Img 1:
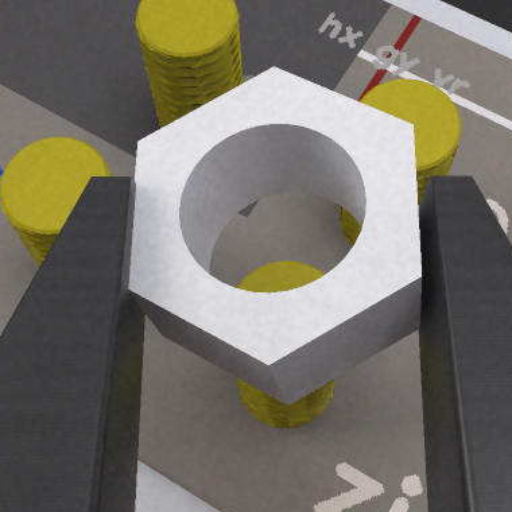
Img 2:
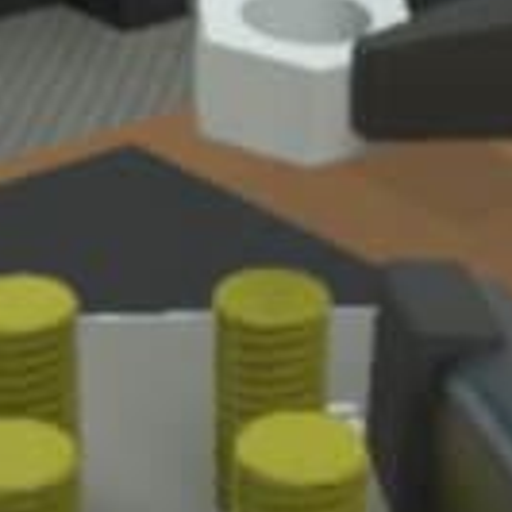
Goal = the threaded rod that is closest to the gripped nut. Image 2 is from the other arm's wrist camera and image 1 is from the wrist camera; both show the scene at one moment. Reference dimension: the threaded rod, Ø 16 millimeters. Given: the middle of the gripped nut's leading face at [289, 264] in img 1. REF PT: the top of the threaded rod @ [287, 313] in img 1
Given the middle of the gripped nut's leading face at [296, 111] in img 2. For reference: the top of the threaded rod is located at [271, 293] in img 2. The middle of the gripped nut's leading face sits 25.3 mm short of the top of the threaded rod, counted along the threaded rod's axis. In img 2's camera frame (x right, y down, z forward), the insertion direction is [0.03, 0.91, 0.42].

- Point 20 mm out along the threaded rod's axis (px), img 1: [288, 252]
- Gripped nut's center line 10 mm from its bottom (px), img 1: [276, 222]
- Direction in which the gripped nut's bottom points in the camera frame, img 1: [0.14, 0.40, 0.90]
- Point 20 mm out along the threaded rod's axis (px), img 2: [273, 155]
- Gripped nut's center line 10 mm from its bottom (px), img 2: [303, 41]
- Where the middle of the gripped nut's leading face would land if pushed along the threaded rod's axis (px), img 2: [293, 286]
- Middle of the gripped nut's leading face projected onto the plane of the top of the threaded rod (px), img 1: [288, 341]
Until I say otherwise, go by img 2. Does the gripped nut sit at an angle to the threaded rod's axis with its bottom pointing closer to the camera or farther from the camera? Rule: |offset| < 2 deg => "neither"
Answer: Farther
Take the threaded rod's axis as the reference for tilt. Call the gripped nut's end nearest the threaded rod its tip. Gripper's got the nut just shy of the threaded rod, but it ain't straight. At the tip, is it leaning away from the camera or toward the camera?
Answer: Away
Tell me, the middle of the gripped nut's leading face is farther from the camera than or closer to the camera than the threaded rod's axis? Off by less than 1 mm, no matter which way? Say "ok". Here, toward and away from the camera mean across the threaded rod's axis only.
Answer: Farther
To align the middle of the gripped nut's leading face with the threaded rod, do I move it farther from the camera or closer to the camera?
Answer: Closer
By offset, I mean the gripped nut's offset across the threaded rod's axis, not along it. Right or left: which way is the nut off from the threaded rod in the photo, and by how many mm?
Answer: Right, 2.9 mm
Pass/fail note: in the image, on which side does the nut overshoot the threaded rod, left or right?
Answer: Right
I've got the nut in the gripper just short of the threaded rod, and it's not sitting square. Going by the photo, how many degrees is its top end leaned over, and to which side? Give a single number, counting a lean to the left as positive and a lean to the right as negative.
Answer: -4°
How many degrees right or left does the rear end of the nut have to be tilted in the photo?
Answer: 4° left.
